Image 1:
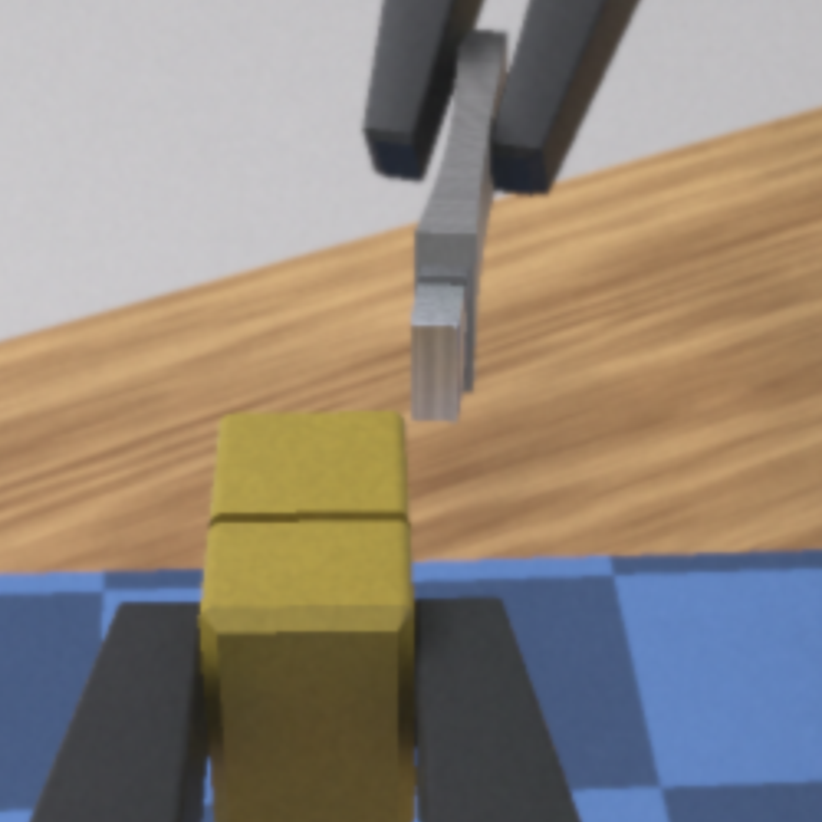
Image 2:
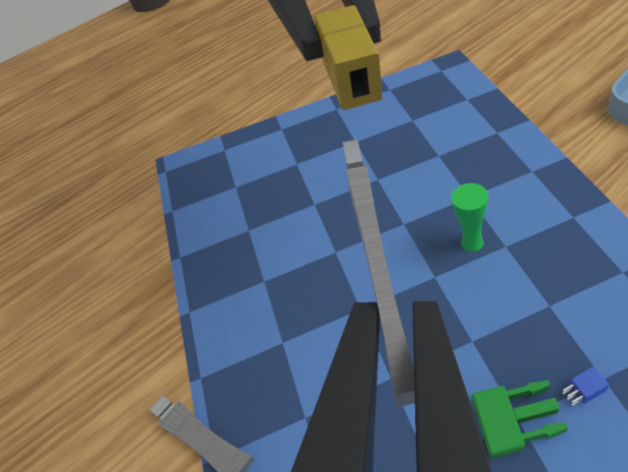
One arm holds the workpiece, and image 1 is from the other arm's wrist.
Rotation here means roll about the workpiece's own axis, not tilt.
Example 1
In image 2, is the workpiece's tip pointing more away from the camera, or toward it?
away
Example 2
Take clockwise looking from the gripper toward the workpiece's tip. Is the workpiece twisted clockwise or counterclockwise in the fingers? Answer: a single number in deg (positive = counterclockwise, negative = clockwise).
-1
